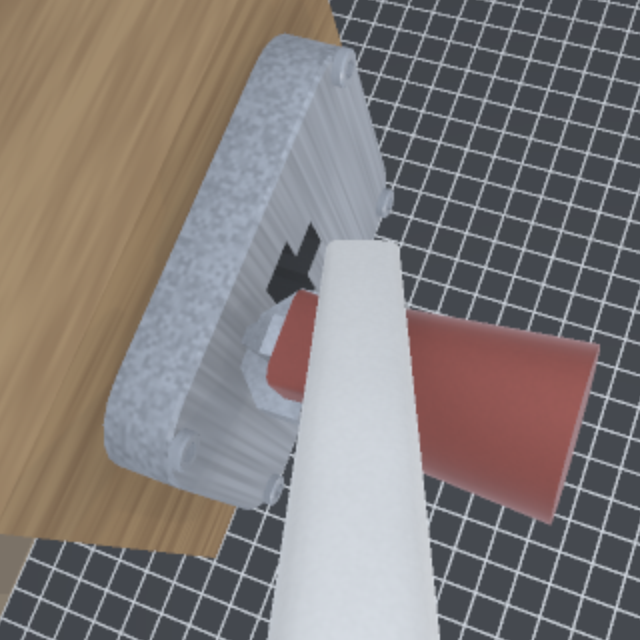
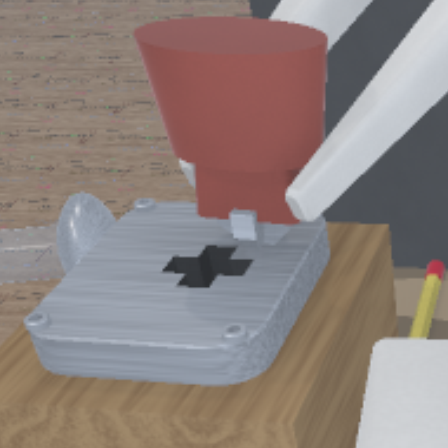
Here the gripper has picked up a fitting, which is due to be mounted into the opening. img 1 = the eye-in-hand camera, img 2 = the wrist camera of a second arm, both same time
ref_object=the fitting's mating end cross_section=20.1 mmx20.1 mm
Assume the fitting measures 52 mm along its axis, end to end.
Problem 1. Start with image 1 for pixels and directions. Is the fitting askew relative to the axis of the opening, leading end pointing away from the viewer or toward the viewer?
away

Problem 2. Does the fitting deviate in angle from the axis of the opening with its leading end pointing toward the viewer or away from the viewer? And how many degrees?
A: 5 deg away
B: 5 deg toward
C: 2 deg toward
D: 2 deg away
D

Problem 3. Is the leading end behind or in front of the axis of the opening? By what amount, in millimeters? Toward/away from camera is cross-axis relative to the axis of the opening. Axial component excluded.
in front, 13.1 mm

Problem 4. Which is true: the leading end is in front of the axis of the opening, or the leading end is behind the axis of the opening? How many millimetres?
in front, 13.1 mm

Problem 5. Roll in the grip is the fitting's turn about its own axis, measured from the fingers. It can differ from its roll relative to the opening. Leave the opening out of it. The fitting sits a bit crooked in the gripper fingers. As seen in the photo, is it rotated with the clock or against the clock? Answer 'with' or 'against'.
against

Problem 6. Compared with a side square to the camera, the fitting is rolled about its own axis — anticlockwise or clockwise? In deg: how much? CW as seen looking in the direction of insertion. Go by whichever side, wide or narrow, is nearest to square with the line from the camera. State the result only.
clockwise, 11 deg
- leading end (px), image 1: [253, 342]
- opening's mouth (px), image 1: [292, 289]
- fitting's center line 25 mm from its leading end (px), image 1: [398, 386]
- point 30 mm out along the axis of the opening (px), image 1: [454, 339]
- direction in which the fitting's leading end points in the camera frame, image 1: [-0.93, -0.26, 0.26]
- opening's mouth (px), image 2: [207, 266]
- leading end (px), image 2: [260, 241]
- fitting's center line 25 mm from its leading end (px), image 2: [246, 150]
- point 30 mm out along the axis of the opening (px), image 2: [181, 153]
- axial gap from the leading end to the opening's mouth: 1.1 mm
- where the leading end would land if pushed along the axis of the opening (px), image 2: [260, 244]
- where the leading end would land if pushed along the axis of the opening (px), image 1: [247, 340]

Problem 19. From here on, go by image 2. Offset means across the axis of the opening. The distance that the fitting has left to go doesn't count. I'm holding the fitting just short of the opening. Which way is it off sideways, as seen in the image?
Right.

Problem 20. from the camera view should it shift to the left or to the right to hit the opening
to the left
